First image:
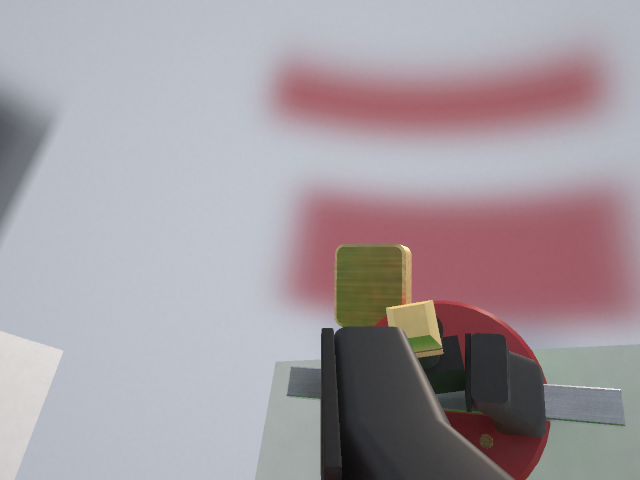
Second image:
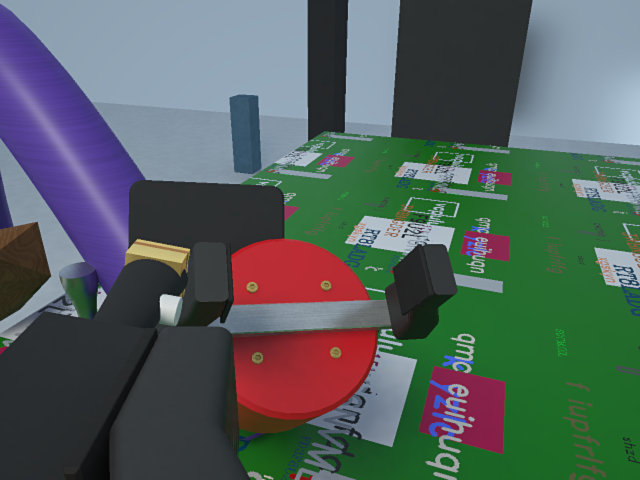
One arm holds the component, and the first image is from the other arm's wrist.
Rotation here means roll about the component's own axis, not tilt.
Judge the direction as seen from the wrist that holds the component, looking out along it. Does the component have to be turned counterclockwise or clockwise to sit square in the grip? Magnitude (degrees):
counterclockwise, 11.8°
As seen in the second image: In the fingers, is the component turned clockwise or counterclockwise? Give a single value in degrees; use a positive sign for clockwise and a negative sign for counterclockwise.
11.8
